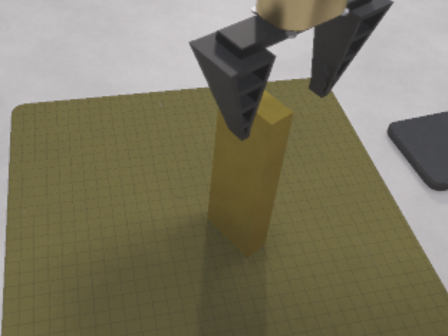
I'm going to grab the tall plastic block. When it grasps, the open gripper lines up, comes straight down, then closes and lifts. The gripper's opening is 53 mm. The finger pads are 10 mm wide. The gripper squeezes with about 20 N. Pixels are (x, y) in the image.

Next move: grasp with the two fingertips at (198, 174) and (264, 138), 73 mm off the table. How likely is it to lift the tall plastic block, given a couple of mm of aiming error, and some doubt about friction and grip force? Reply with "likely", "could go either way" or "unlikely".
likely
